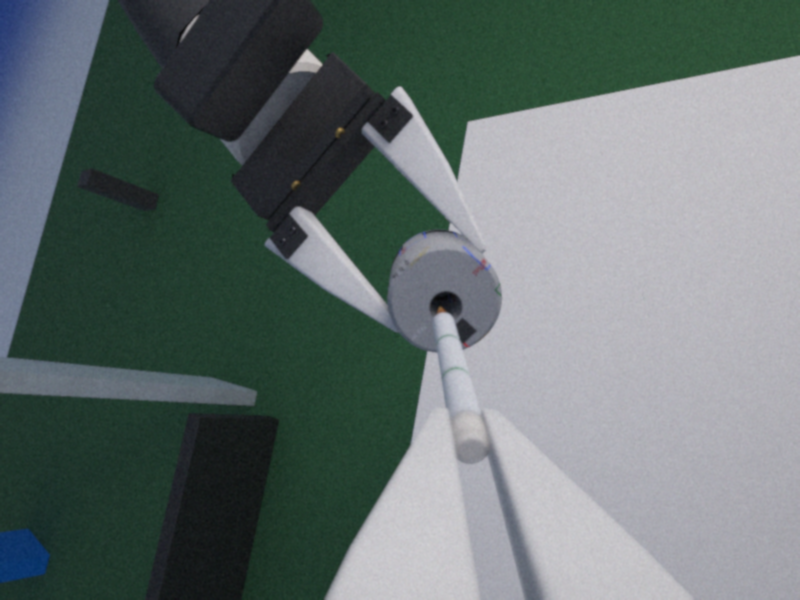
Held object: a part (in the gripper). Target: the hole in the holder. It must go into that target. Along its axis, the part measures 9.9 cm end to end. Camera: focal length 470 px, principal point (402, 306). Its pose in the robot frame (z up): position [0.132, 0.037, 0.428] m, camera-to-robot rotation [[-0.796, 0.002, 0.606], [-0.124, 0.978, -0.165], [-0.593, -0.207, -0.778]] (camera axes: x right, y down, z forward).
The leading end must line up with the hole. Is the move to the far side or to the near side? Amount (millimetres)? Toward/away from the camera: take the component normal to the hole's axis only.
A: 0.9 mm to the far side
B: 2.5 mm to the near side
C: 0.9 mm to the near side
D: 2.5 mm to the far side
D
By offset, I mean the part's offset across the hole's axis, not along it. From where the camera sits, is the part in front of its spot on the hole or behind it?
in front
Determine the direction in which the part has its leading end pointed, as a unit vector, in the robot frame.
[0.57, -0.45, -0.69]
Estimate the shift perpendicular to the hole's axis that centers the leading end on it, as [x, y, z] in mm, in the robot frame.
[-2.0, 1.2, -2.5]
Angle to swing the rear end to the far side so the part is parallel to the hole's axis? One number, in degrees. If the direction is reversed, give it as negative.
1
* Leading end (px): (440, 307)
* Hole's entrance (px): (445, 307)
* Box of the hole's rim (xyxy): [429, 291, 462, 322]
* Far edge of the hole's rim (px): (449, 322)
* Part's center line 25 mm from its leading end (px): (444, 328)
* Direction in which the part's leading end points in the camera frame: [0.01, -0.30, 0.95]
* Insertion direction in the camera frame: [0.01, -0.31, 0.95]
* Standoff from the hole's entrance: 6.3 mm
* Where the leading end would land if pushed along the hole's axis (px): (439, 303)
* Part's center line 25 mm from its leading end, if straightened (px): (445, 329)
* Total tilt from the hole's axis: 1°
